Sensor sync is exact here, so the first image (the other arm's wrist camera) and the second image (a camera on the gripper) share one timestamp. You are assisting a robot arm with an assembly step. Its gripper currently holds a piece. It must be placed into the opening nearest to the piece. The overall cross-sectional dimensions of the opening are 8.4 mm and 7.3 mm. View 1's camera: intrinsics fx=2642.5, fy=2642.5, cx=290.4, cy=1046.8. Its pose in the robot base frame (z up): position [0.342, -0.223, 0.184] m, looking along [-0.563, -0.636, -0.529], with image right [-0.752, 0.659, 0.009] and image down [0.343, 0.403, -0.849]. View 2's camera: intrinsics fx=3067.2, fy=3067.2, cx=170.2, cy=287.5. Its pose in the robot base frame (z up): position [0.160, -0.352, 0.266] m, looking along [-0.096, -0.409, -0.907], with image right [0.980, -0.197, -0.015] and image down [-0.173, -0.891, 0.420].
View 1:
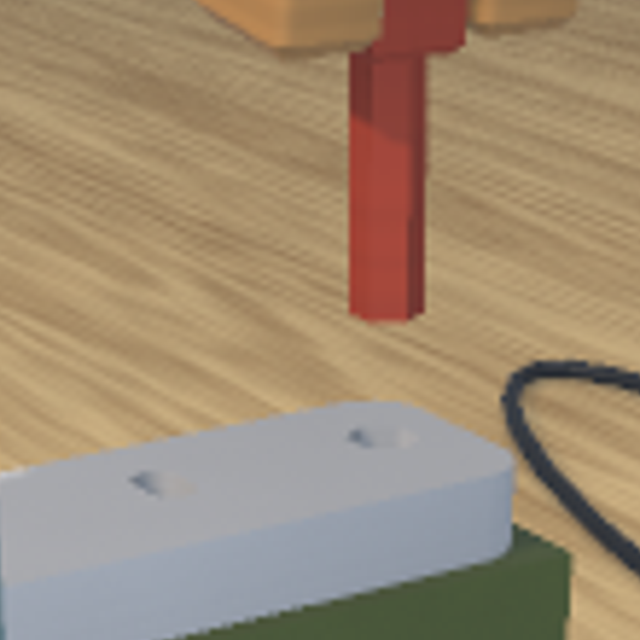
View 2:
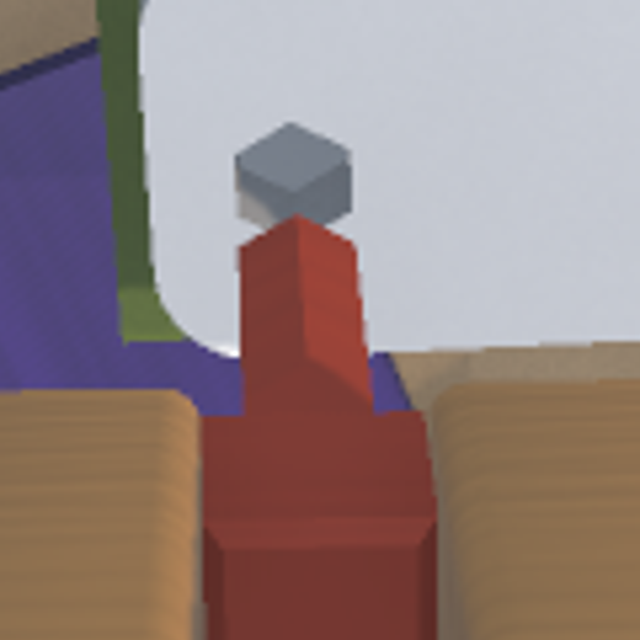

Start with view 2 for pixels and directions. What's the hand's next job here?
It's lined up and straight, so push it straight in.
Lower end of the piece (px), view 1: x=386, y=313
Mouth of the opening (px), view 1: x=383, y=437
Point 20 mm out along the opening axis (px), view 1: x=388, y=252
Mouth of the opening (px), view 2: x=293, y=183
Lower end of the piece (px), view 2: x=297, y=275
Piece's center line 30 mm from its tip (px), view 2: x=315, y=534
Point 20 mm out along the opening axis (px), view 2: x=300, y=320
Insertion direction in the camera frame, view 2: [0.01, -0.42, 0.91]
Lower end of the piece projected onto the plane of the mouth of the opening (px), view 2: x=292, y=185
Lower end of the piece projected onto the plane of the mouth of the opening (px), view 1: x=382, y=436
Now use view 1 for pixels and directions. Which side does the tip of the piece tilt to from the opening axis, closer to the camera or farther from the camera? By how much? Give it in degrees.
Closer, 0.6°
